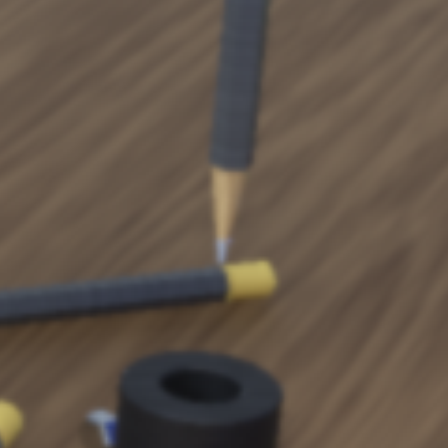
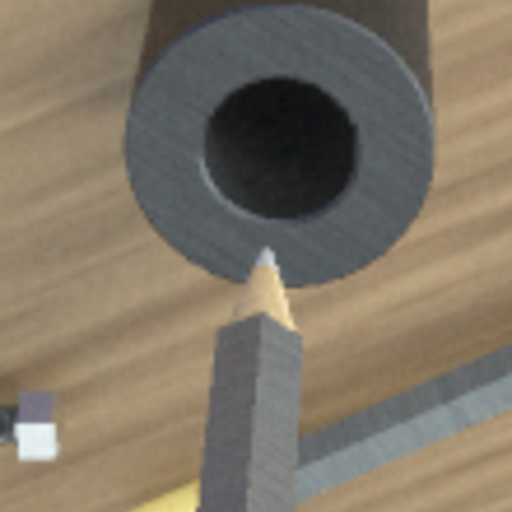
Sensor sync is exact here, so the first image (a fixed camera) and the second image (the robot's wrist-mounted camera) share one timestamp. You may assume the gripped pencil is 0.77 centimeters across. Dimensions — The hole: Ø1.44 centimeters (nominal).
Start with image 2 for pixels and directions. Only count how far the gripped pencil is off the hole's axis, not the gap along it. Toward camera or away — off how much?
1.2 mm toward the camera.

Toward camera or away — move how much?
1.2 mm away from the camera.
